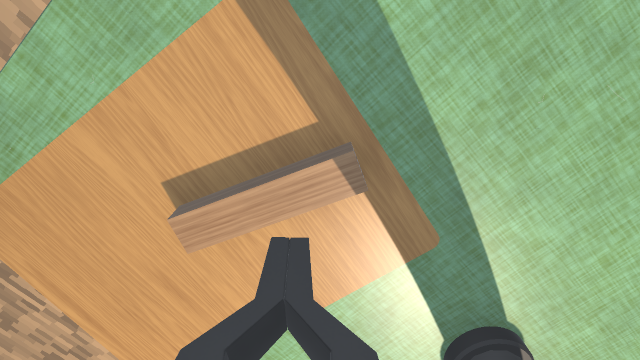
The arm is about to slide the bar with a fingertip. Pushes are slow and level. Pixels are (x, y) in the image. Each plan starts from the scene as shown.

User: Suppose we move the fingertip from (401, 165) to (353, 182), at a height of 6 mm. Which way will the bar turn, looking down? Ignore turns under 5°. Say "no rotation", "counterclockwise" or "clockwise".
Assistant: no rotation

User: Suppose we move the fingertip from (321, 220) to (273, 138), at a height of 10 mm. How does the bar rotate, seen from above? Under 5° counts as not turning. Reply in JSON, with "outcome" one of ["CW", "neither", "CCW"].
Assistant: {"outcome": "CCW"}

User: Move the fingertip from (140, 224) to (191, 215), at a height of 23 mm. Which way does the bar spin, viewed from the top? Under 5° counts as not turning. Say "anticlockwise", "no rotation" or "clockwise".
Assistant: no rotation
